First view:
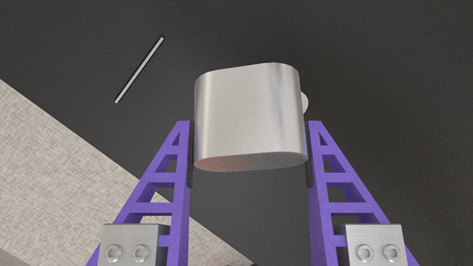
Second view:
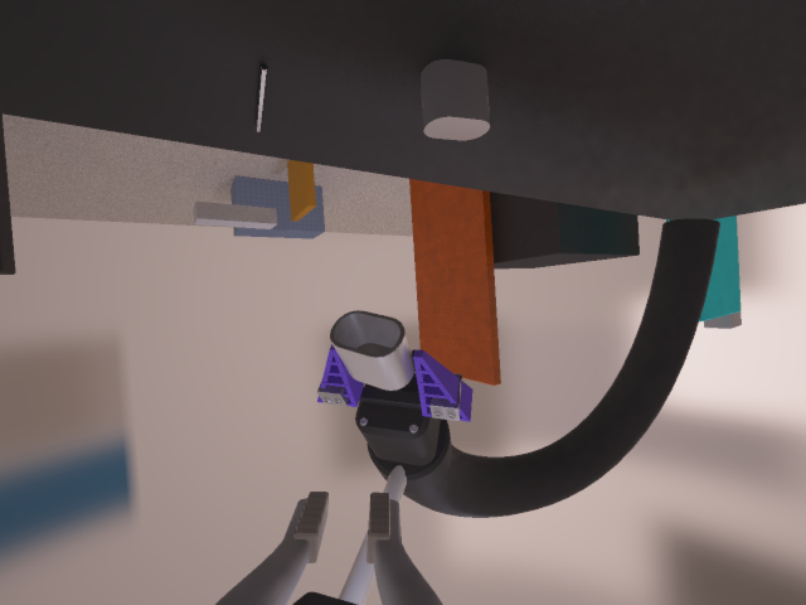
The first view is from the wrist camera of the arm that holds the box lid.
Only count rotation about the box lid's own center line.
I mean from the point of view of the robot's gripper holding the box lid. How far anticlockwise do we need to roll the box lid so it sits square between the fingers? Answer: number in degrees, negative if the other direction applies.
-12.7
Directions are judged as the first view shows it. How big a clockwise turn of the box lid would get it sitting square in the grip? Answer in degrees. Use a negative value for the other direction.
12.7
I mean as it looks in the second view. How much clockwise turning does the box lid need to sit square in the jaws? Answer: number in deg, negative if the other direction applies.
-12.7
